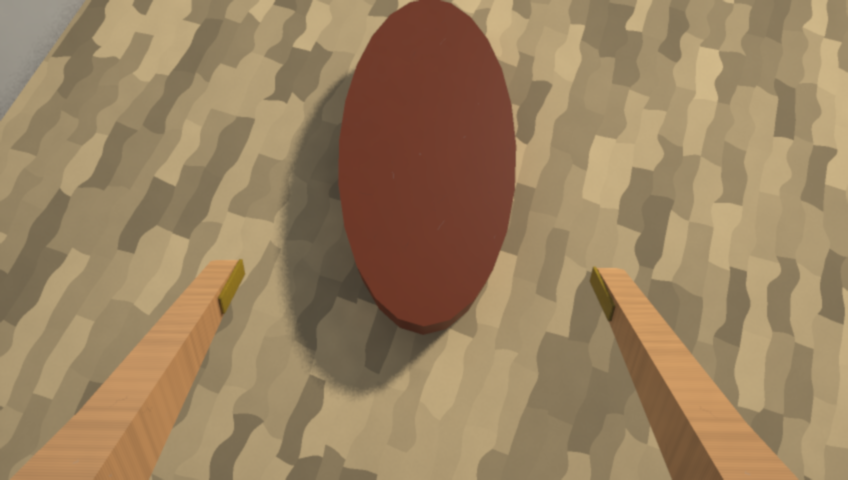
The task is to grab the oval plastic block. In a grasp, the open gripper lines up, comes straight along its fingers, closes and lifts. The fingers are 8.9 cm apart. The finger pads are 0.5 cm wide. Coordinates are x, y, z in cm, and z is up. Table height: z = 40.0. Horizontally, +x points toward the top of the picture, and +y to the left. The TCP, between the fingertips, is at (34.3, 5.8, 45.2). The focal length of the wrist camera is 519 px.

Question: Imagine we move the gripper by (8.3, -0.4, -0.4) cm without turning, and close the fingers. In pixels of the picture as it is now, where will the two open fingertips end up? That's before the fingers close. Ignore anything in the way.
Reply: (289, 15) and (571, 22)

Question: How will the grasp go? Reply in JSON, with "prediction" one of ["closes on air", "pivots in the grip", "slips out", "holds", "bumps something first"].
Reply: {"prediction": "closes on air"}

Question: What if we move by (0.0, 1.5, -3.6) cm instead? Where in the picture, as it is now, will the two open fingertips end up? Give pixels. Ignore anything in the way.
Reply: (233, 296) and (510, 302)
